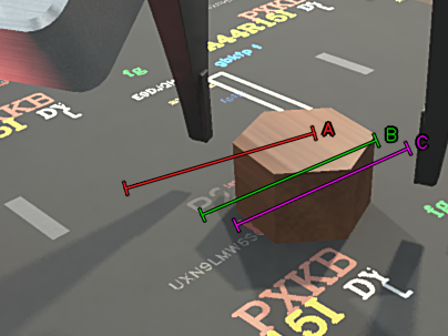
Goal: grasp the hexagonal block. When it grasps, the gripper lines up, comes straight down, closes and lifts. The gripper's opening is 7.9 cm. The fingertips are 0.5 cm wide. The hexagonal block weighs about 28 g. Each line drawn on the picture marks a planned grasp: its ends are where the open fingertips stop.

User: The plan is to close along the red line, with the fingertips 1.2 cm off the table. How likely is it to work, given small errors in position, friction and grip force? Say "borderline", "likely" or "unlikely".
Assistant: unlikely
